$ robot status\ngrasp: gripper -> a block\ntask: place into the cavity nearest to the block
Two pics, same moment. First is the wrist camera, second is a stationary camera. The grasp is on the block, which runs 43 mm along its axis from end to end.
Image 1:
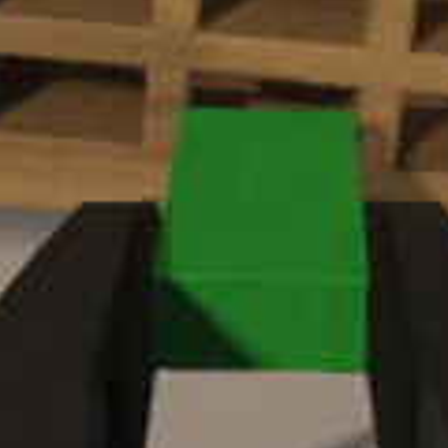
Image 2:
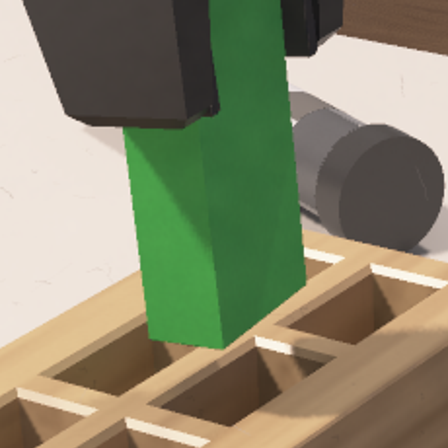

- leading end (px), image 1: (267, 147)
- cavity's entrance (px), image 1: (272, 122)
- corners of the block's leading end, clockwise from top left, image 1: (182, 108), (352, 109), (351, 186), (183, 184)
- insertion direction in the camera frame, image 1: [0.01, -0.34, 0.94]
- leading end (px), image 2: (229, 312)
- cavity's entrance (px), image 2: (242, 380)
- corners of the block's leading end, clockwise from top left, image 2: (149, 340), (235, 276), (307, 285), (223, 351)
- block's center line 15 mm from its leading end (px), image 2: (216, 196)
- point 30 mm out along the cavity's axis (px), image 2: (230, 149)
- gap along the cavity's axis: 9.1 mm
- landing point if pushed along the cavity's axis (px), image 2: (233, 380)
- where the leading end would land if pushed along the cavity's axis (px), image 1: (267, 115)

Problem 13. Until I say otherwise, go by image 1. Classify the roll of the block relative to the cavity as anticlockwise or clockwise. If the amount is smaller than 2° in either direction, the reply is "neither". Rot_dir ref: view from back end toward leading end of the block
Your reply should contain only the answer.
anticlockwise

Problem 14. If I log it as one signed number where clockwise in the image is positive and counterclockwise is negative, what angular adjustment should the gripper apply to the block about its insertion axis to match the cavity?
6°

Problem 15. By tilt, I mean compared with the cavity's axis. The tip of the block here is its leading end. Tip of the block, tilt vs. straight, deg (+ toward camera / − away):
-3°

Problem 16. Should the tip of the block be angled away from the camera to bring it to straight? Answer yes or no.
no

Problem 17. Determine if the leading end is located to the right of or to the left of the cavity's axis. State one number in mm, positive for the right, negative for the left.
-0.6

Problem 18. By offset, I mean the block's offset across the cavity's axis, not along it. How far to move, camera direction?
1.0 mm away from the camera.

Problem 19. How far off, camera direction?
1.0 mm too close to the camera.

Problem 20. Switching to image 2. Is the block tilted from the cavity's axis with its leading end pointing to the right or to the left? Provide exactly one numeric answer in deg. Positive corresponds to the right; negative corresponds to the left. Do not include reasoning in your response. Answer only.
3

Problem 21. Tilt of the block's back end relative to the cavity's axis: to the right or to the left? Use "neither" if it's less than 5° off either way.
neither
